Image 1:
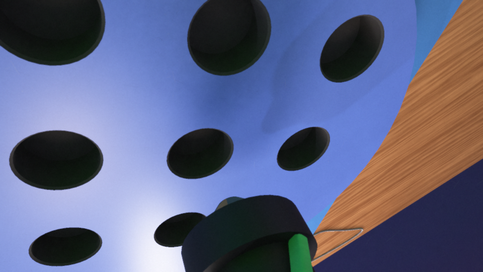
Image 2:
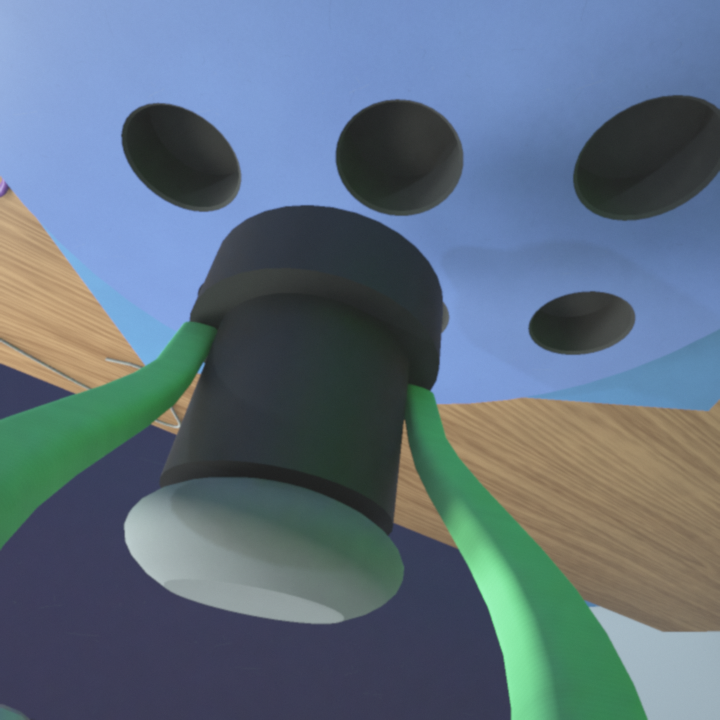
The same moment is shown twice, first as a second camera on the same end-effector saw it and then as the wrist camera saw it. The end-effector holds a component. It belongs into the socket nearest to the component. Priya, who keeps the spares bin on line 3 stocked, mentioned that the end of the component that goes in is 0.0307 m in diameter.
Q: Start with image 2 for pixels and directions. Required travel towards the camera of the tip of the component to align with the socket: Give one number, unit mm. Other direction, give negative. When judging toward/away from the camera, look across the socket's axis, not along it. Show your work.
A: Image 2: tip at (339, 250), socket at (398, 163)
Image 1: tip at (229, 205), socket at (201, 155)
Let g be the gap along the axis, d the offset away from image 2's camera, and s the offset to the right in image 2
s ≈ -10.3 mm
In image 2 it looks 22.4 mm out along the axis: 0.55 g + 0.84 d + 0.06 s = 22.4
In image 1 it looks 4.0 mm across the axis (right is positive): 0.78 d + 0.63 s = 4.0
Solving: g = 21.3 mm, d = 13.4 mm
Answer: 13.4
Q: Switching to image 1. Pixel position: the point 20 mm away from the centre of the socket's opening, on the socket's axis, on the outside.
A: (213, 186)
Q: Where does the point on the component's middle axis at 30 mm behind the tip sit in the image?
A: (253, 262)
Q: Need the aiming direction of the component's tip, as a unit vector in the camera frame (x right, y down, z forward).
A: [-0.34, -0.64, 0.69]
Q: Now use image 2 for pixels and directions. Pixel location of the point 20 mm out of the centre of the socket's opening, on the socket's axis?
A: (390, 213)
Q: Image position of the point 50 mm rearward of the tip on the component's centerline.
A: (298, 422)
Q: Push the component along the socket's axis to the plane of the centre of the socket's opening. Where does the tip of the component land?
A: (352, 198)
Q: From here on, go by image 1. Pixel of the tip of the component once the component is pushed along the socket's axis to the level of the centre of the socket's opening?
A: (216, 172)
